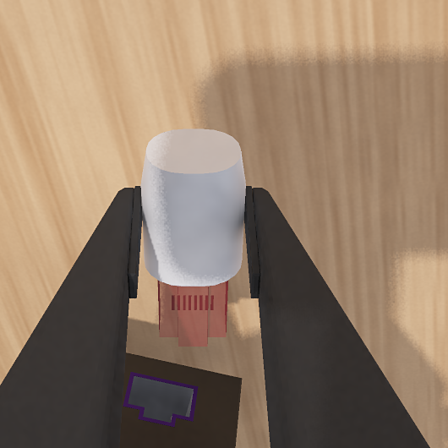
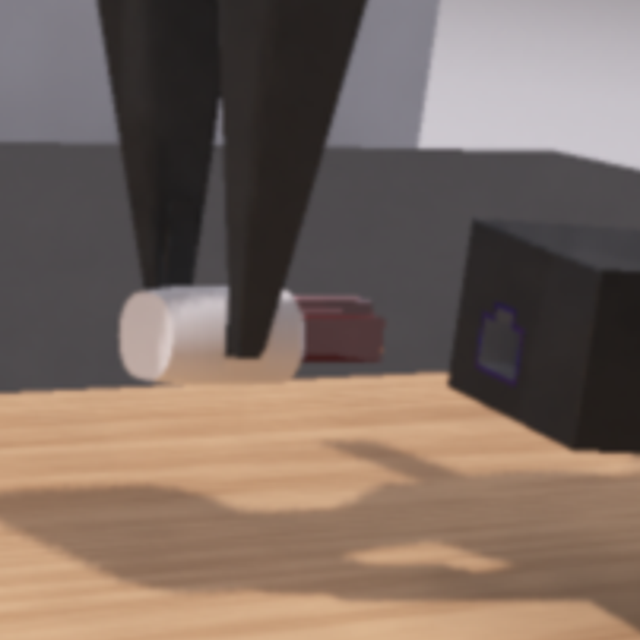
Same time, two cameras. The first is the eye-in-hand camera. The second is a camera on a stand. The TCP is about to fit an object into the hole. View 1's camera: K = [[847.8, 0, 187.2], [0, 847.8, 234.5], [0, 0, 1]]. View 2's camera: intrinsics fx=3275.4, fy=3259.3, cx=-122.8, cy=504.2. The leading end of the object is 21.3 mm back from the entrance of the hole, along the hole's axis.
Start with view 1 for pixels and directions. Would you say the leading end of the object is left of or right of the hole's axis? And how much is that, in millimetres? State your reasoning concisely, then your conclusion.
Tip at x=192, y=325, hole at x=161, y=396
Gap along the axis ≈ 21.3 mm
Pushed straight in, it lands at x=171, y=399
Its miss has a component of 11.1 px right
Scale that way ≈ 5.18 px/mm
Offset = 11.1 / 5.18 = 2.1 mm
Answer: right, 2.1 mm
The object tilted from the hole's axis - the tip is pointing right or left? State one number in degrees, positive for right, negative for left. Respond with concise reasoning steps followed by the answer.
Tip at x=192, y=325
30 mm back along its center line: x=193, y=186
If it were straight, that would be at x=229, y=193
The difference has a component of 36.5 px left
At about 6.47 px/mm, that's 36.5 / 6.47 = 5.6 mm
Its rear end leans asin(5.6 / 30) = 11° that way, so its tip points right
Answer: 11
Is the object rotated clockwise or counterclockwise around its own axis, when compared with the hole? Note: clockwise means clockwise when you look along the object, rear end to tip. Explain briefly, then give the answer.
Across its tip, its midline runs from x=159, y=325 to x=225, y=325
Matched to the hole, that would run from x=160, y=322 to x=225, y=327
So it's rolled about 7° counterclockwise
Answer: counterclockwise
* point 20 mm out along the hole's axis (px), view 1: x=179, y=326
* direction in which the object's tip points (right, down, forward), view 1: [0.00, 0.78, 0.63]
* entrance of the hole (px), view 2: x=499, y=348
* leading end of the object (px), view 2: x=361, y=336
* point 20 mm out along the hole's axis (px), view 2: x=374, y=341
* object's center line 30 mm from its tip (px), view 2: x=185, y=336
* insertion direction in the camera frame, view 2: [0.96, 0.04, 0.28]
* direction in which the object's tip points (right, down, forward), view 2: [0.89, -0.02, 0.45]
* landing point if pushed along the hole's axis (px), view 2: x=493, y=344
